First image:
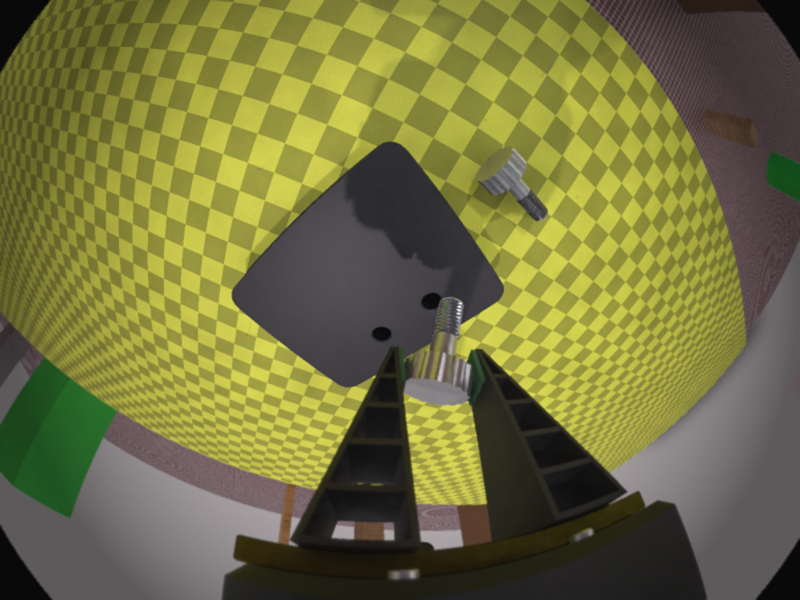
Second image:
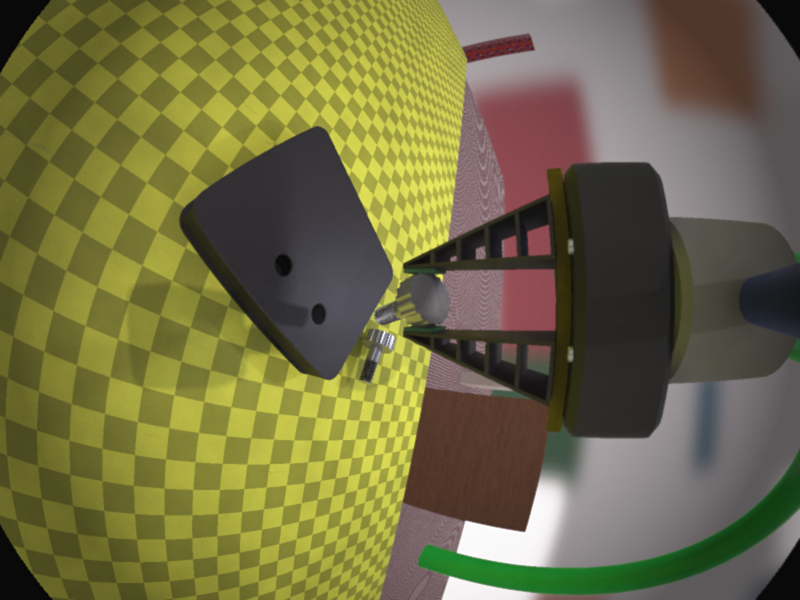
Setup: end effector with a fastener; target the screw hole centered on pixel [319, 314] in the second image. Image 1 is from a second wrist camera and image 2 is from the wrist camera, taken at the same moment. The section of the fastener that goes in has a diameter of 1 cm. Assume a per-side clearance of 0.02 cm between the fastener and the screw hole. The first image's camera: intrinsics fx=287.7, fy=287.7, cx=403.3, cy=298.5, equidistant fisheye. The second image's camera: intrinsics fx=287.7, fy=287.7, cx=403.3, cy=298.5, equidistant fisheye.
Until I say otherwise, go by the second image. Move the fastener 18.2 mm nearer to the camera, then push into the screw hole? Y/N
No. Tilt the fastener's rear end 13 degrees toward the bottom of the picture and 21 degrees further from the camera, pivoting on its tip. Then make that move, and push it straight in.
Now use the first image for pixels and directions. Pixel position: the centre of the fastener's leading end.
(451, 304)
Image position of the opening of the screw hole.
(431, 302)
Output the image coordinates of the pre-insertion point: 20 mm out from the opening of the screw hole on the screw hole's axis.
(437, 327)
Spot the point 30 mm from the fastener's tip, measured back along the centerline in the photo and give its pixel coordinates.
(438, 372)
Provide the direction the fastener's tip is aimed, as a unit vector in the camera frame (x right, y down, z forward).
[0.24, -0.77, 0.60]
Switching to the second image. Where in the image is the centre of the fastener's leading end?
(381, 316)
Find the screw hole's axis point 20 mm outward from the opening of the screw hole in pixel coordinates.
(347, 315)
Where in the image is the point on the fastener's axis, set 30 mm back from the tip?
(419, 301)
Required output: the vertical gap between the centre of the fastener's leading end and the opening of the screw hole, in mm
27.8 mm
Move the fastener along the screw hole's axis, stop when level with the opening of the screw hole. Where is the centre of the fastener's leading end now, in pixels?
(342, 314)
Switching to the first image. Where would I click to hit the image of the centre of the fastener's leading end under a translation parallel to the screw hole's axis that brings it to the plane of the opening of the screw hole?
(440, 271)
